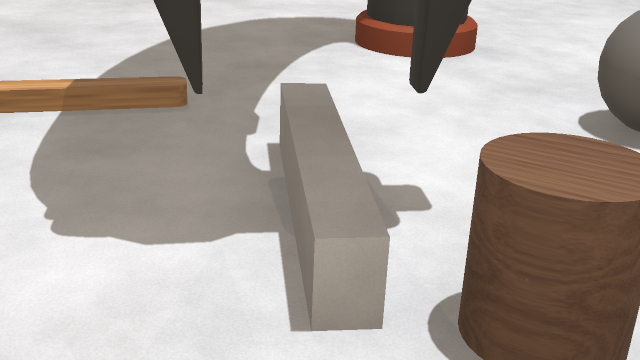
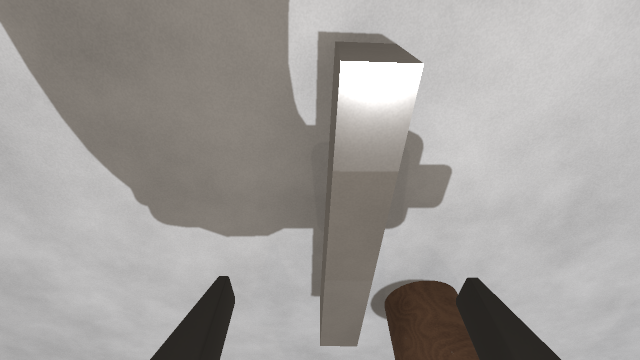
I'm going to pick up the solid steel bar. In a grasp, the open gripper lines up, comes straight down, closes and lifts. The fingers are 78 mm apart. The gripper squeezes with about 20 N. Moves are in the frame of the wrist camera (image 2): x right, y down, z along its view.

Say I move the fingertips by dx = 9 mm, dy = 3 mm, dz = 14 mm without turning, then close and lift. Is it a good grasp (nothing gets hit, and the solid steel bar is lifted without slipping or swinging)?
No.

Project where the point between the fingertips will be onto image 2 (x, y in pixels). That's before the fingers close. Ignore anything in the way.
(366, 281)
